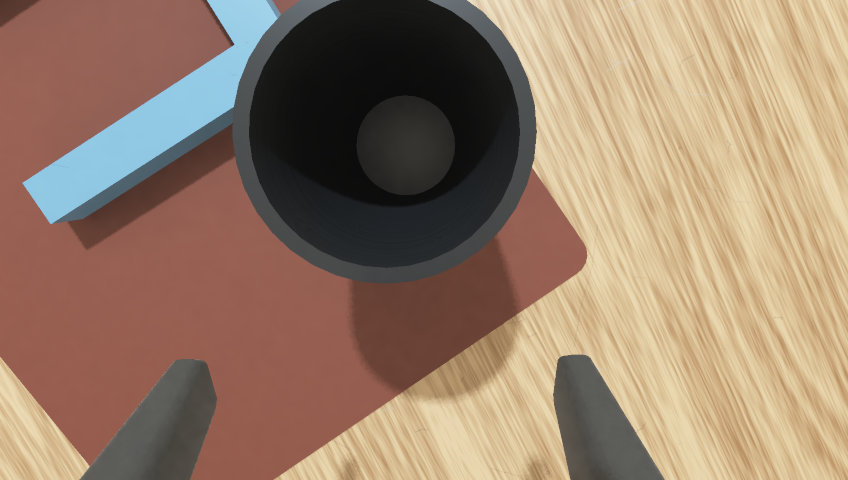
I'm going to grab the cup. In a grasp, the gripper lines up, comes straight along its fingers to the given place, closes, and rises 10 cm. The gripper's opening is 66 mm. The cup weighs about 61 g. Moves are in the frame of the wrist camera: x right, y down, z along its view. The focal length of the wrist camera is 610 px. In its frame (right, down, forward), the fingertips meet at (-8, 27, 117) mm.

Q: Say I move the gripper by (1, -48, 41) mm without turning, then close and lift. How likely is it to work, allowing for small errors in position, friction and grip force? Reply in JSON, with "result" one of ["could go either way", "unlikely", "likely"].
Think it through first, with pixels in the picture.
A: Open fingertips: (270, 159) and (523, 155)
Their height above the table: 80 mm
Way in: clear.
The fingers overlap it by 37 mm from their tips.
Width at the pads: 58 mm
Once gripped, the pads press on it about 10° from head-on.
Weight: about 61 g
Center of mass: (398, 141)
The pads can hold that.
Answer: {"result": "likely"}
